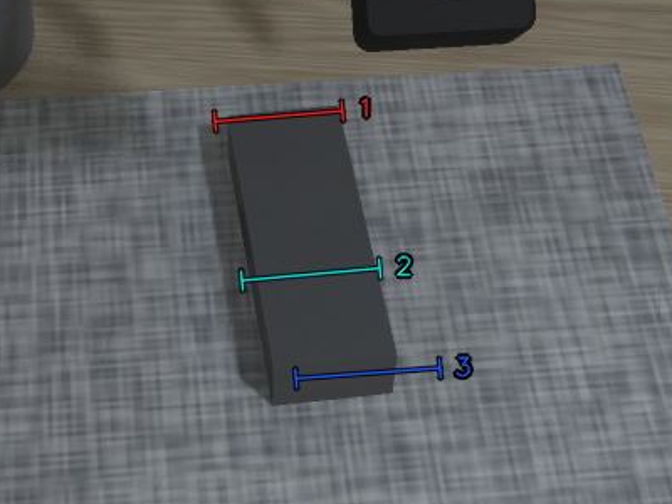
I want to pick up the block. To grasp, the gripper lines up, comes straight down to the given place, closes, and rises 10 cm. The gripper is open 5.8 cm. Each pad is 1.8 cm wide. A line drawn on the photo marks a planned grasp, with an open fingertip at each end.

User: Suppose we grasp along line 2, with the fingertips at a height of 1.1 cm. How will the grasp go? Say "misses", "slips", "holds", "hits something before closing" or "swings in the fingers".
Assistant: holds
